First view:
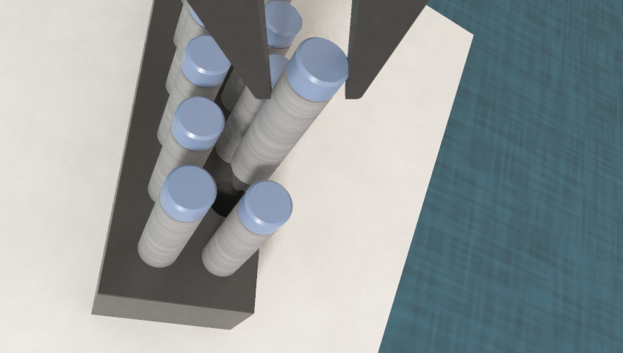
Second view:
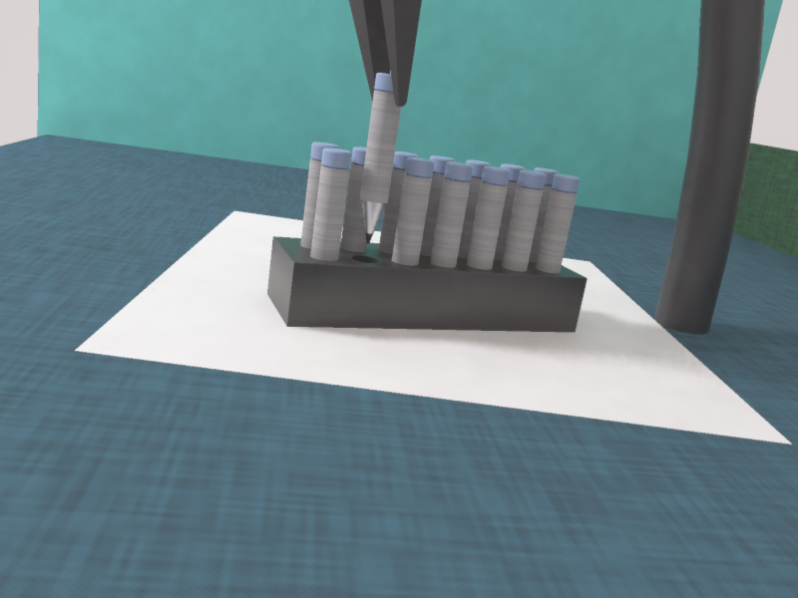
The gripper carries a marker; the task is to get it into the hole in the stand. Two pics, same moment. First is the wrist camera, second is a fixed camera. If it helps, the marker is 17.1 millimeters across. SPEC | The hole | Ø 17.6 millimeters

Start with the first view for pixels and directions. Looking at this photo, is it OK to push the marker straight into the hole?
Yes. It's lined up and straight, so push it straight in.
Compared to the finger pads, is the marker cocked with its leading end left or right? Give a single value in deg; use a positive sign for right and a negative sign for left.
-21
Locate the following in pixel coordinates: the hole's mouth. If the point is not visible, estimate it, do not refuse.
(228, 199)
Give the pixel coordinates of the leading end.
(234, 190)
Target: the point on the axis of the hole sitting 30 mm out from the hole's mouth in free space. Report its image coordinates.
(247, 172)
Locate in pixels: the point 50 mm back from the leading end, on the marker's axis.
(269, 139)
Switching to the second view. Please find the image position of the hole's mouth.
(365, 259)
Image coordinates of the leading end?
(368, 243)
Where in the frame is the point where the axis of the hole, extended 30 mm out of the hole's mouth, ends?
(372, 212)
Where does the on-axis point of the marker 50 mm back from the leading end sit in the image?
(379, 162)
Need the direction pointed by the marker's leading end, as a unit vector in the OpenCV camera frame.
[-0.14, 0.95, 0.27]
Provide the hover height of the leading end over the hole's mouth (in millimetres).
10 mm
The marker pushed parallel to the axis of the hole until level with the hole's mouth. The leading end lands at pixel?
(365, 259)
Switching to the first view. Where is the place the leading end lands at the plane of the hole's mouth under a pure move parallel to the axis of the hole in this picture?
(228, 199)
